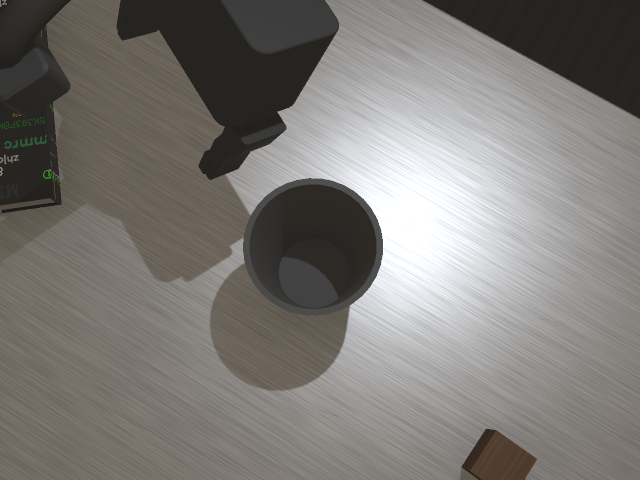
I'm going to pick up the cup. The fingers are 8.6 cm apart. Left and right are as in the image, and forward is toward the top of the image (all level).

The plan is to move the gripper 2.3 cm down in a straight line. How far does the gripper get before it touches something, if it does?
All the way
